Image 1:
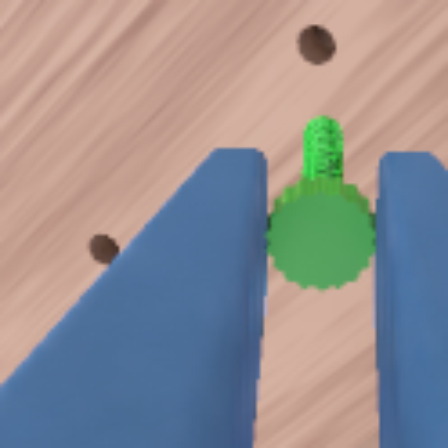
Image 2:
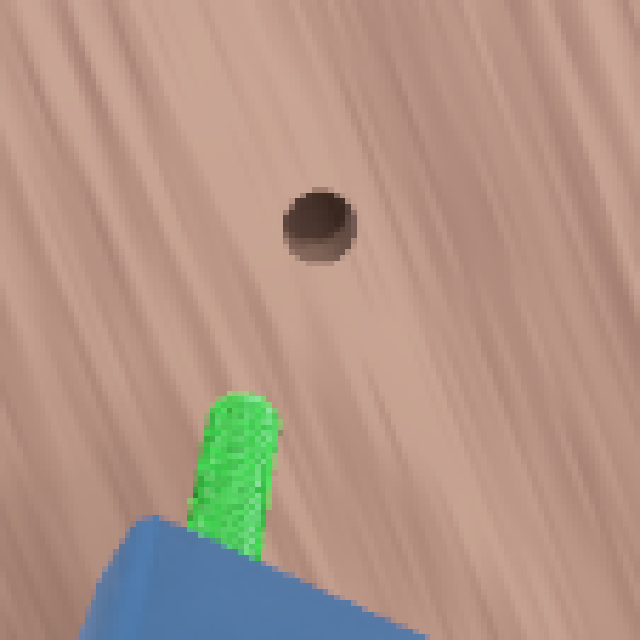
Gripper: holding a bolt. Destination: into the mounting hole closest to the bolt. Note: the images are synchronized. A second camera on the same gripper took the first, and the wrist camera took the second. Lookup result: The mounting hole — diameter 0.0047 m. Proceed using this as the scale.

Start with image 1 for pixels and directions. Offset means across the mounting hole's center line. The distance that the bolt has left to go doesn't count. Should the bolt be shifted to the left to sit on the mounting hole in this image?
Yes
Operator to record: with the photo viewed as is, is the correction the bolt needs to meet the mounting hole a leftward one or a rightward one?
Leftward
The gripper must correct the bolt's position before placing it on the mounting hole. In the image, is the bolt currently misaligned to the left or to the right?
To the right
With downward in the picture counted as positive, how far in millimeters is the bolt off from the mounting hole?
+2.4 mm
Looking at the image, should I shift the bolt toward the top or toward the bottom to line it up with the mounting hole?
Shift it toward the top of the image.
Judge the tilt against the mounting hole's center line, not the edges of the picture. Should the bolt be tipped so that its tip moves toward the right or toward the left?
Its tip should move toward the right.
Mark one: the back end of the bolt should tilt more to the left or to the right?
left
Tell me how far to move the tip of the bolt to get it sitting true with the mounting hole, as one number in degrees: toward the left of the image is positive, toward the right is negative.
-19°
